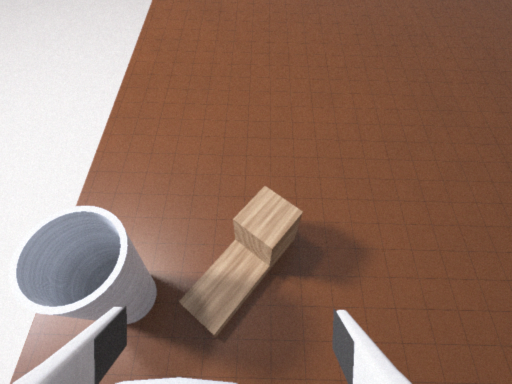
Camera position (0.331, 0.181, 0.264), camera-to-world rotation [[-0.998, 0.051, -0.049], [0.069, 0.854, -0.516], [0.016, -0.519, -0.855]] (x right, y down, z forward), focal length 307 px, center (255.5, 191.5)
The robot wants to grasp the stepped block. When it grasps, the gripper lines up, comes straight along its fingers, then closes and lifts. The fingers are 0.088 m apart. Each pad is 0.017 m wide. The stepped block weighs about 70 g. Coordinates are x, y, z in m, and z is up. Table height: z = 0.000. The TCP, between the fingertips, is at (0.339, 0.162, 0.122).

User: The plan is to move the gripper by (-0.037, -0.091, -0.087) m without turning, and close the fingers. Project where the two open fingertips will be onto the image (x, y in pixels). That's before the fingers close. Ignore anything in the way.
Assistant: (224, 218) and (330, 220)

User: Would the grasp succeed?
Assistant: Yes.

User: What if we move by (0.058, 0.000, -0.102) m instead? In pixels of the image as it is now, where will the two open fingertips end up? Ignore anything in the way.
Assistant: (92, 352) and (217, 354)

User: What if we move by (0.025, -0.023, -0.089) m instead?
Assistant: (139, 311) and (263, 313)

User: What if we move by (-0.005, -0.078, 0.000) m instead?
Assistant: (156, 174) and (313, 177)

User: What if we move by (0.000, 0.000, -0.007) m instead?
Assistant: (132, 327) and (329, 330)

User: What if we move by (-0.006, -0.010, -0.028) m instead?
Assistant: (159, 311) and (327, 313)

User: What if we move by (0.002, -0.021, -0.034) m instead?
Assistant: (150, 294) and (308, 296)

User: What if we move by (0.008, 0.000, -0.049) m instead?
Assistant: (142, 339) and (298, 341)
